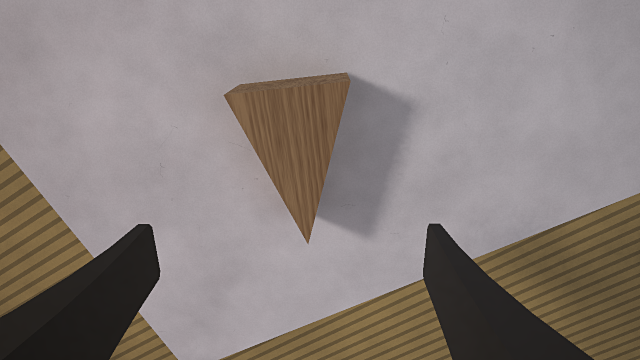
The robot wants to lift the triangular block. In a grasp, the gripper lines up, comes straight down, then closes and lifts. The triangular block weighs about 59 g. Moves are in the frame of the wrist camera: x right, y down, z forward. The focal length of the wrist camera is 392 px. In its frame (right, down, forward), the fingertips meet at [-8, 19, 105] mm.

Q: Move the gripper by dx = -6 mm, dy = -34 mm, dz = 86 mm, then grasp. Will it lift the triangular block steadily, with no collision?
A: No.

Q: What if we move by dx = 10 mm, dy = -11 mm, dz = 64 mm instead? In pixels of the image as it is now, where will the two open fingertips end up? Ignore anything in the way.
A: [241, 198] and [408, 198]
